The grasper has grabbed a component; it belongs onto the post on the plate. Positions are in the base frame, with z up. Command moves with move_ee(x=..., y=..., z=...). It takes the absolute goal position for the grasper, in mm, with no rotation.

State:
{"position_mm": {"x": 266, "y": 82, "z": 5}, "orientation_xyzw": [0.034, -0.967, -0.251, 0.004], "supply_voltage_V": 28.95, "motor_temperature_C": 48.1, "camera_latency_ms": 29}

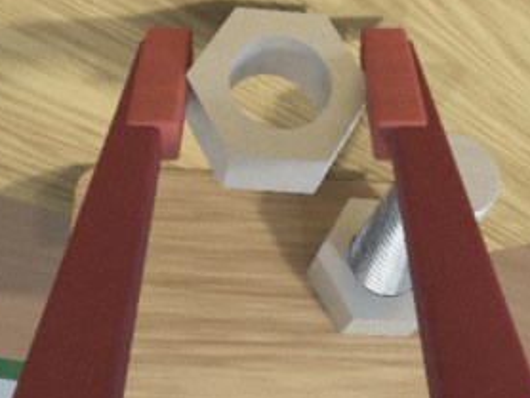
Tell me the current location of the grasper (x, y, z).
{"x": 266, "y": 82, "z": 5}
